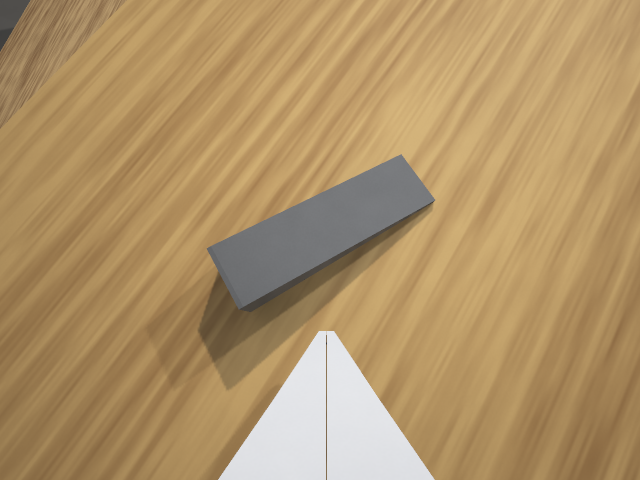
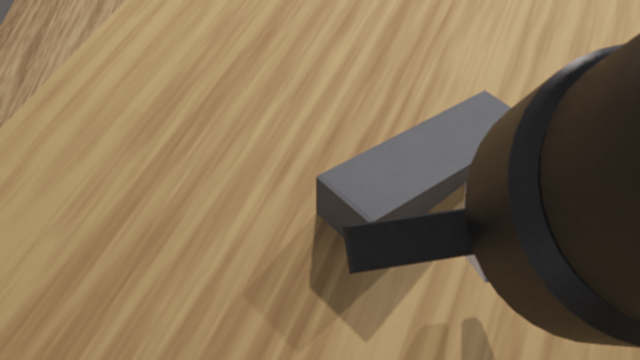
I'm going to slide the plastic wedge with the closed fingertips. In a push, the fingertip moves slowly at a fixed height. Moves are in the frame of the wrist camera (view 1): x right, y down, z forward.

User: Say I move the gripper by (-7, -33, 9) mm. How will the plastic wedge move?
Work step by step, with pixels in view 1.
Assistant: The push goes from (326, 337) to (310, 254).
In view 1, it goes mostly up.
The center of mass is at (305, 239).
The push's line passes through the center of mass.
Pushing up, through the center of mass, slides it with almost no turn.
Answer: It slides along with almost no turn.
